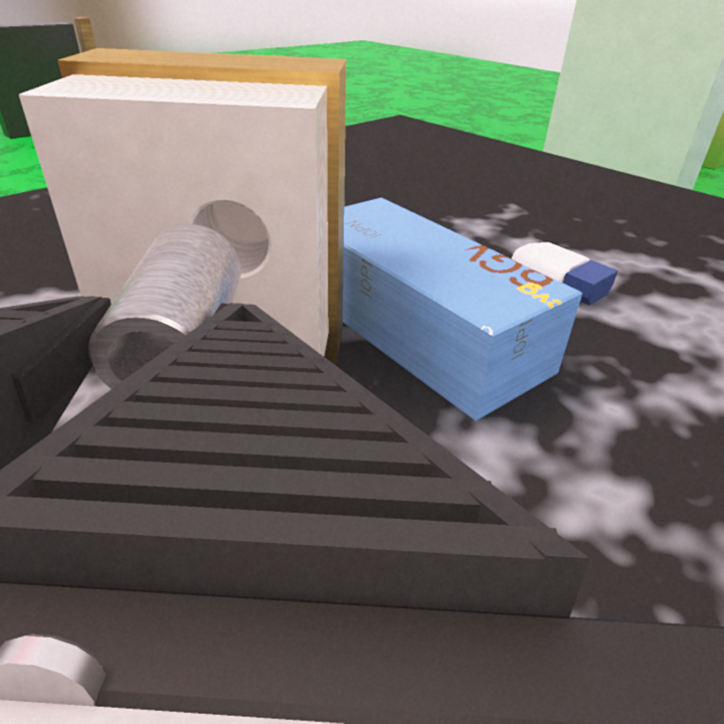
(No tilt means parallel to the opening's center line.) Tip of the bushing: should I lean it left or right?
Right.
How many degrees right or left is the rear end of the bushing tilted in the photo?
4° right.
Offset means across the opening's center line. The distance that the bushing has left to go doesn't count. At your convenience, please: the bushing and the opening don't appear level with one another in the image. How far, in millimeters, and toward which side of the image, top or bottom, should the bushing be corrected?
Toward the bottom, 4 mm
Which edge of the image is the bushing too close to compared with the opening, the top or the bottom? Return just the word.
top
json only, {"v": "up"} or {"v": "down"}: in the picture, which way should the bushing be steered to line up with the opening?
{"v": "down"}
